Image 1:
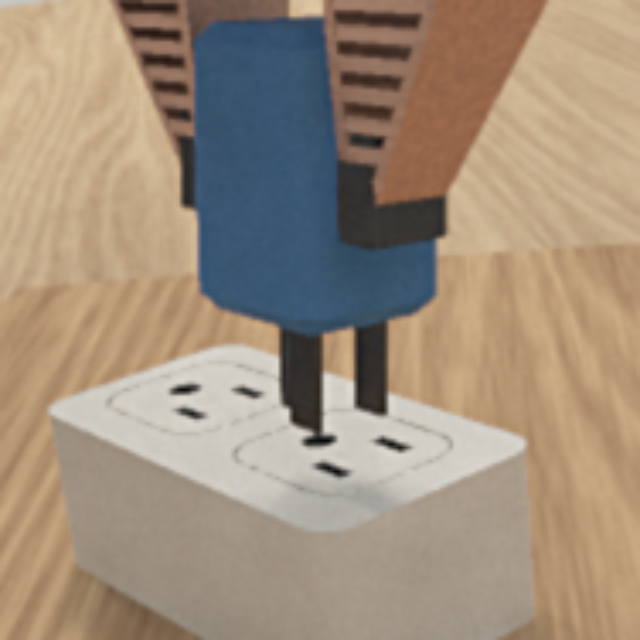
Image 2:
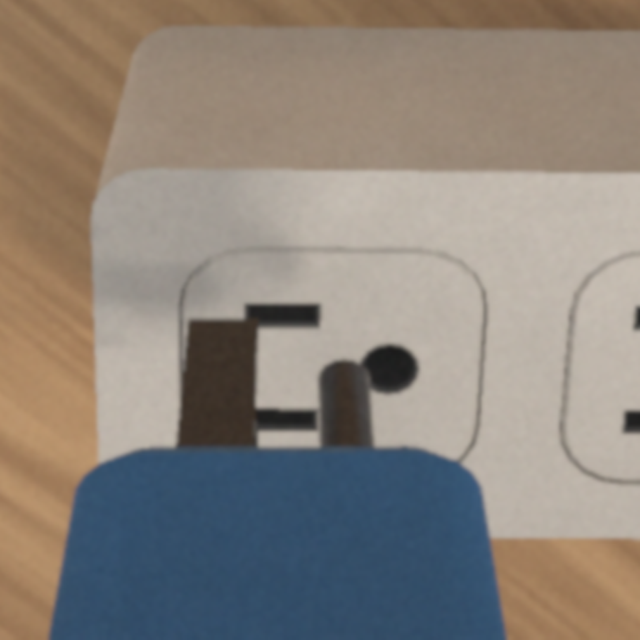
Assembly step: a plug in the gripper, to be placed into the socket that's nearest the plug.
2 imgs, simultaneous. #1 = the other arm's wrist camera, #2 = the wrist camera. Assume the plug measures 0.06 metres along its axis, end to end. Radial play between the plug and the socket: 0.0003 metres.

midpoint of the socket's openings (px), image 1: [341, 449]
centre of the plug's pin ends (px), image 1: [318, 414]
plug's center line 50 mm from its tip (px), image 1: [315, 91]
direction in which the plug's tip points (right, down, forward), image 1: [-0.01, 0.96, 0.29]
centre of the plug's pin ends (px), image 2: [279, 374]
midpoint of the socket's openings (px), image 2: [331, 368]
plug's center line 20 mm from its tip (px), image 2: [278, 588]
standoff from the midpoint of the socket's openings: 0.010 m
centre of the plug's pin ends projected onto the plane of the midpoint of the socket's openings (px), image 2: [280, 302]
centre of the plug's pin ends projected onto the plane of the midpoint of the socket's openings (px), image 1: [324, 472]

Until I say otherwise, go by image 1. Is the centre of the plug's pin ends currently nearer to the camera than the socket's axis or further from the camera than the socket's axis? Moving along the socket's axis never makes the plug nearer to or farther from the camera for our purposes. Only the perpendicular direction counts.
nearer

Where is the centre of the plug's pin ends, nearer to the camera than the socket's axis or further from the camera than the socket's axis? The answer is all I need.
nearer

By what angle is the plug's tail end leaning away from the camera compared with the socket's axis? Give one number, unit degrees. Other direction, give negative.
4

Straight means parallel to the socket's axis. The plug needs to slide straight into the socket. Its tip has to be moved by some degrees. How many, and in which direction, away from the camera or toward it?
4 degrees, away from the camera.

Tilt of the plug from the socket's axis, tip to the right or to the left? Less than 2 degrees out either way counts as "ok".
left

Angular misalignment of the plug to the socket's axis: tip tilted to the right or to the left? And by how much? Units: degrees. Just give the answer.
left, 5 degrees
